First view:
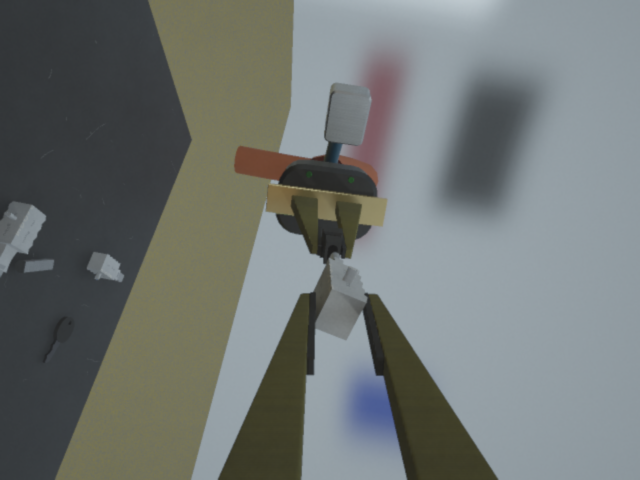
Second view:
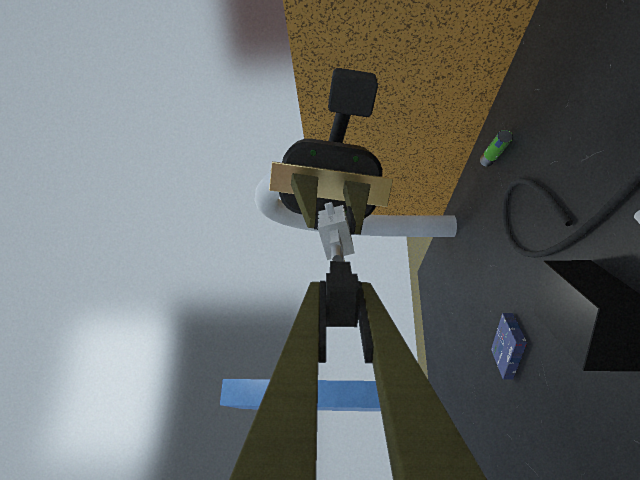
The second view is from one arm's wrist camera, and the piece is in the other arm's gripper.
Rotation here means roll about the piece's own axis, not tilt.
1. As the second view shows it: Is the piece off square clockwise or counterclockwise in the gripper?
Counterclockwise
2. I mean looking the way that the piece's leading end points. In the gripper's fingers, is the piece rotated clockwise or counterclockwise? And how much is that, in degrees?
Clockwise, 24°
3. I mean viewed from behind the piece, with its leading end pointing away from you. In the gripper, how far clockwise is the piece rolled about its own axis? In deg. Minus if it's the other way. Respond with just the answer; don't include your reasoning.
24
